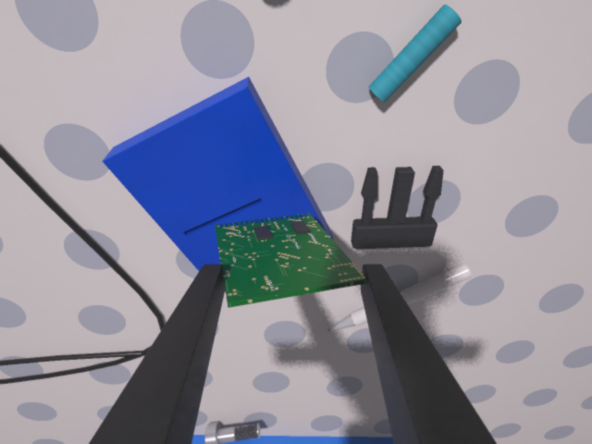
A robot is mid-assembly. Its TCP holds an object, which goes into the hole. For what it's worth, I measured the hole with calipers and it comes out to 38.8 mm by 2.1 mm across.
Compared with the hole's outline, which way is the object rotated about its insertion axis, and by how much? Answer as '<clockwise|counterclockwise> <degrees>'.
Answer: clockwise 26
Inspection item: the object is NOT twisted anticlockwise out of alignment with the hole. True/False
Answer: True
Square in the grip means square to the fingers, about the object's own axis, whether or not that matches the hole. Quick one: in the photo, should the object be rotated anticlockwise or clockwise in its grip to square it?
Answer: It should be rotated clockwise in its grip.
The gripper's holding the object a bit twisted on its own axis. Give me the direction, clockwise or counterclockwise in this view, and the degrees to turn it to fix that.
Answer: Clockwise, 2°
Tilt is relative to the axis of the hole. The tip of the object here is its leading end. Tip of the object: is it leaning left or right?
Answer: Left.
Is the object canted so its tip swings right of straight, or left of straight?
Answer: Left
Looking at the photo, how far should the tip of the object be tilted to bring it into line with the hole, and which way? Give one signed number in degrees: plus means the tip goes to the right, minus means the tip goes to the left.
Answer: 9°
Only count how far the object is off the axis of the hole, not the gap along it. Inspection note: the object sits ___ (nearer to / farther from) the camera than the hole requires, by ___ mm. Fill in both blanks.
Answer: Nearer to, 9 mm
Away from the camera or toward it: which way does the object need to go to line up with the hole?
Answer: away
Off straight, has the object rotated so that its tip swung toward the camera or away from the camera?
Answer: Away from the camera
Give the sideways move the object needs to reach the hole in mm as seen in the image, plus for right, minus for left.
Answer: -17 mm
